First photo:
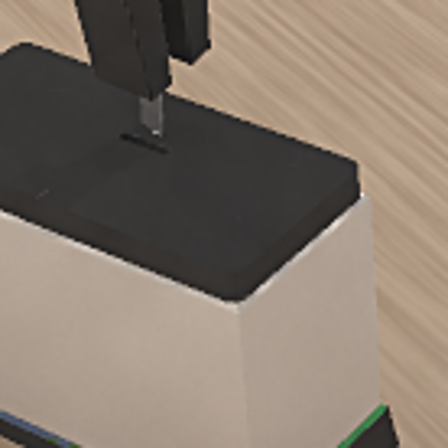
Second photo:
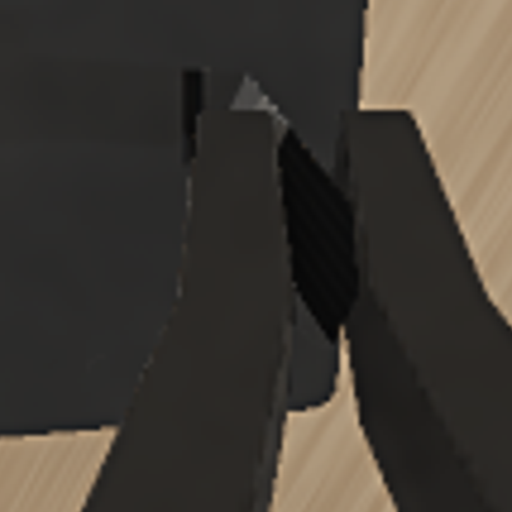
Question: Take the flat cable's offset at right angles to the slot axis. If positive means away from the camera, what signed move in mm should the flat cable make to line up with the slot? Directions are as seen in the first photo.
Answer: -2.6 mm
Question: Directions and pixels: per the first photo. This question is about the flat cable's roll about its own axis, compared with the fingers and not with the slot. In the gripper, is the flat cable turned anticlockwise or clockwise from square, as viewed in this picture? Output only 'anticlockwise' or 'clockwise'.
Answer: clockwise
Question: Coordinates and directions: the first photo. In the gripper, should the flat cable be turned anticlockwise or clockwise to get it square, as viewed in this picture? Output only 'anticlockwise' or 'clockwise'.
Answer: anticlockwise
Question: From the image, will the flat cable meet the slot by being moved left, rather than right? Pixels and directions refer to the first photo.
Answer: Yes
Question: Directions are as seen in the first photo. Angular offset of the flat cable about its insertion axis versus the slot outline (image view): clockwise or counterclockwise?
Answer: clockwise
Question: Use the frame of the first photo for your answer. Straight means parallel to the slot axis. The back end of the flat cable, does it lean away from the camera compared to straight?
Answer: Yes
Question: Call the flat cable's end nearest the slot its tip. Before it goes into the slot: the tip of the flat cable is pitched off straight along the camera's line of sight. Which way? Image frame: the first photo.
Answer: Toward the lens
